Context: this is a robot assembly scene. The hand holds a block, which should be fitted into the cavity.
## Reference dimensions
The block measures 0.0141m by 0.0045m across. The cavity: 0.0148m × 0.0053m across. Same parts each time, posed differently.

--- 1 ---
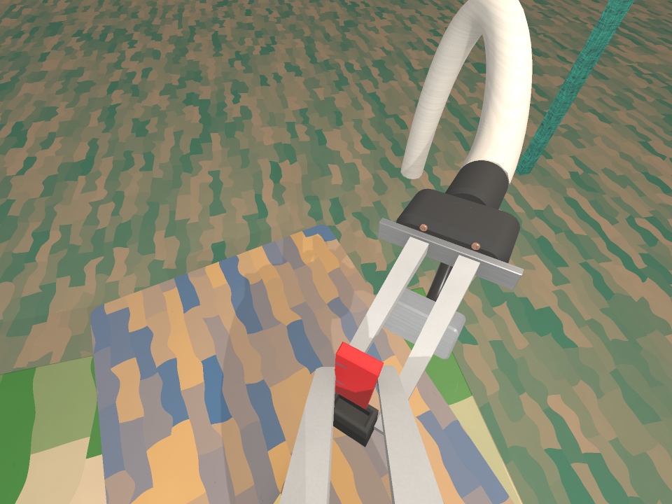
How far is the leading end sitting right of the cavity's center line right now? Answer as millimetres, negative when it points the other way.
0.4

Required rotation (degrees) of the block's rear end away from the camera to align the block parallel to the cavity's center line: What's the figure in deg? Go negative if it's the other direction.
3

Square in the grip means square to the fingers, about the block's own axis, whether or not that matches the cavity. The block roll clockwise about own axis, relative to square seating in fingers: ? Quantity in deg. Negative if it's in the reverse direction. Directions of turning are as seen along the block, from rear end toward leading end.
28

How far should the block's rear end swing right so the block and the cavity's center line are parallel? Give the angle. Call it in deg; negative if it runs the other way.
-4
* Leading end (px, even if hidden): [351, 395]
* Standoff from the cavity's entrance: 8.6 mm

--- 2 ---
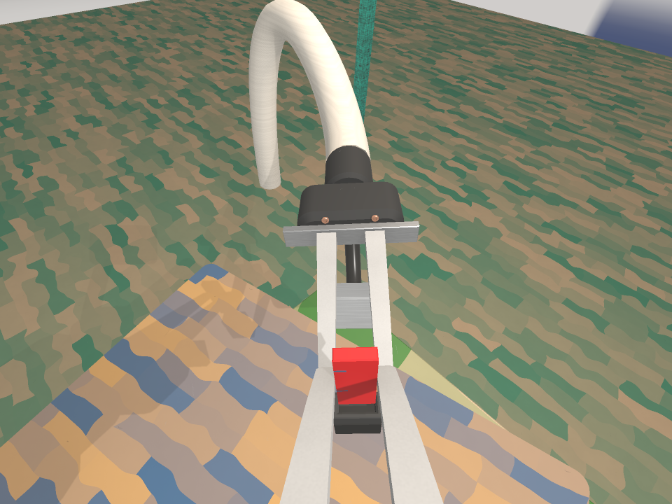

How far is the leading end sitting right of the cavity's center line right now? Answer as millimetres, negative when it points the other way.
0.0

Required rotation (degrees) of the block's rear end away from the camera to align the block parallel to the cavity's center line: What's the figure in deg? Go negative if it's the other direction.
0

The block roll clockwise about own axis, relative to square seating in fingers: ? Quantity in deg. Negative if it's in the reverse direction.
0

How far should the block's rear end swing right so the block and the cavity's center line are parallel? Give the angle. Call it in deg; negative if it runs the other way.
0
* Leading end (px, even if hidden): [356, 398]
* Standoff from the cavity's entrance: 7.1 mm

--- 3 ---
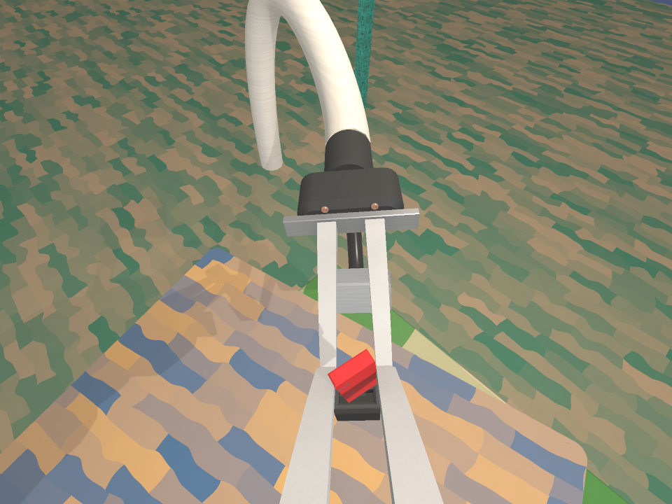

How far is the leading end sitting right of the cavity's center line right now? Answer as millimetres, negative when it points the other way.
2.4

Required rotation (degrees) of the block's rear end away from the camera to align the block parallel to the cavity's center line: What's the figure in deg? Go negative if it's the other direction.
8

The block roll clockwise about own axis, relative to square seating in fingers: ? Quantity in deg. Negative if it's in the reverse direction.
-30

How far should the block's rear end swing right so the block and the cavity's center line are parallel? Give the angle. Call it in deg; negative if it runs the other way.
4
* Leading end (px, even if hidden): [361, 387]
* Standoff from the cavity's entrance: 10.8 mm

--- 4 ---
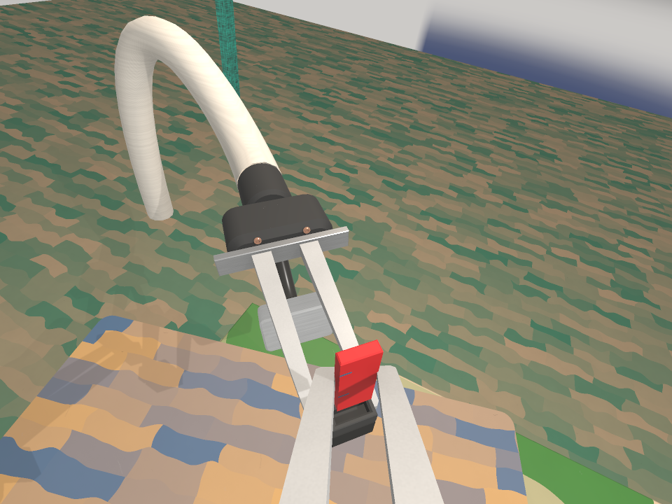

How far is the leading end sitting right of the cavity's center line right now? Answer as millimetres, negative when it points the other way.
-0.1

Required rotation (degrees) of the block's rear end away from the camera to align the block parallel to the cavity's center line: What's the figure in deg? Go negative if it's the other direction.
0

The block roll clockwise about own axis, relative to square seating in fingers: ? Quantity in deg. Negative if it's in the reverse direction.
-20

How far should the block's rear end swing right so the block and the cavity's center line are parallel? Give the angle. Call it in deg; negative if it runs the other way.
0
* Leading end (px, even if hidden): [352, 399]
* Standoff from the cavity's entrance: 11.6 mm

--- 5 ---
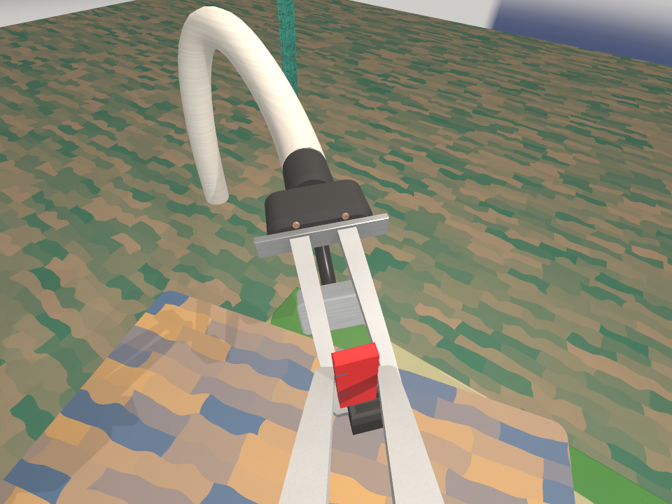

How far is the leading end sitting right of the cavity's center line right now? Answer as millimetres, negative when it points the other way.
-6.2

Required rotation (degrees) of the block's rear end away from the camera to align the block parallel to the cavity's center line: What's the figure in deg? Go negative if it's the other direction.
0

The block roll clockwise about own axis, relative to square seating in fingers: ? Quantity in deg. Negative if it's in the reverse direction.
-14

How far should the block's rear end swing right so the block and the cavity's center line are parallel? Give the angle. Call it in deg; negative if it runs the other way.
0
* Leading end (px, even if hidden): [356, 398]
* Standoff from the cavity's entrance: 5.6 mm

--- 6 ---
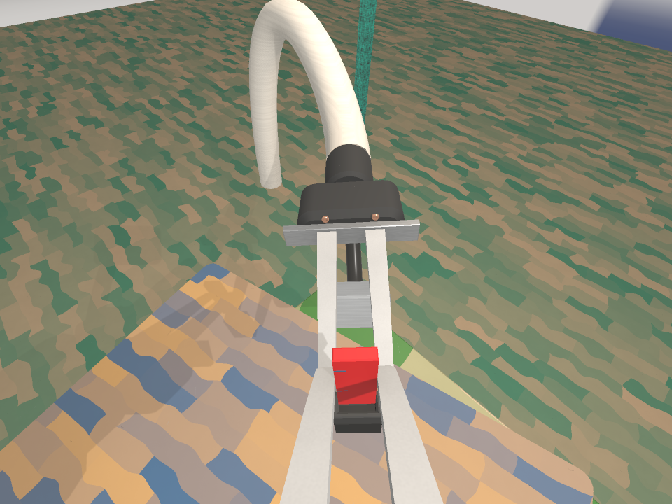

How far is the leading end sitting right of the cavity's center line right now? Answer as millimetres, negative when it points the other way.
0.0

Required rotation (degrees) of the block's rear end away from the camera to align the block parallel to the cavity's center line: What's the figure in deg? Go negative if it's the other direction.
0

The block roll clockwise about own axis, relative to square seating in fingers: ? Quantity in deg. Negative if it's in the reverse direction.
0

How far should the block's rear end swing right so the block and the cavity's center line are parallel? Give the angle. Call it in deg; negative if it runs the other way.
-1
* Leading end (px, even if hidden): [356, 398]
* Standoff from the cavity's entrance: 6.3 mm

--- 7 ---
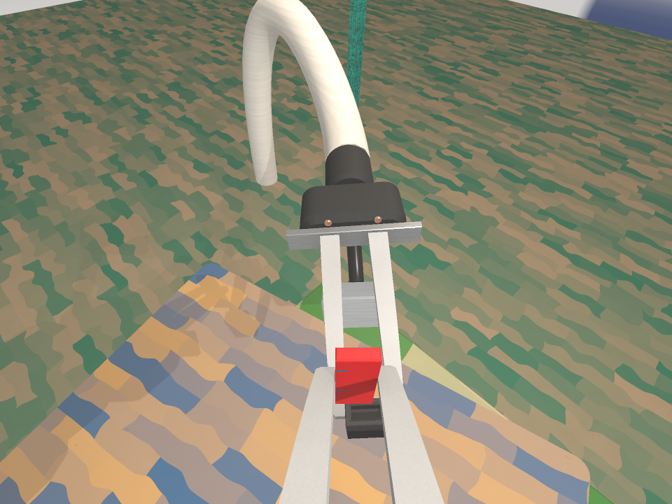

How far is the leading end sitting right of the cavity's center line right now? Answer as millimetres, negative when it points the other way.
-6.1

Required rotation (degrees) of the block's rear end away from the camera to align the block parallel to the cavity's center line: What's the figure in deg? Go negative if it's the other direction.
-2

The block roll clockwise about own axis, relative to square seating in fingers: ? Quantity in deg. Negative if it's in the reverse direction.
0

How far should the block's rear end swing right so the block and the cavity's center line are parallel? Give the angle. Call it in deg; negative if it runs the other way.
-4
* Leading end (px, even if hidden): [353, 398]
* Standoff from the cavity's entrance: 11.8 mm
